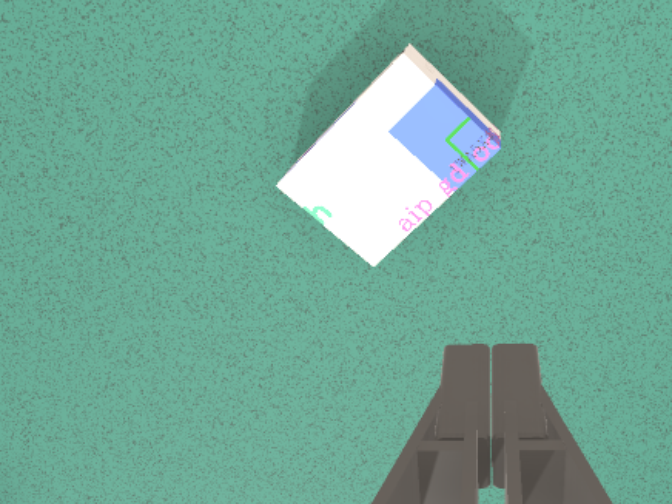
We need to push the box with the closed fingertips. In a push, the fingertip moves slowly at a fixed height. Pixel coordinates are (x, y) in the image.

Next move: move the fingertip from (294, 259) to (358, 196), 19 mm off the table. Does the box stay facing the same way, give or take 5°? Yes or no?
Yes
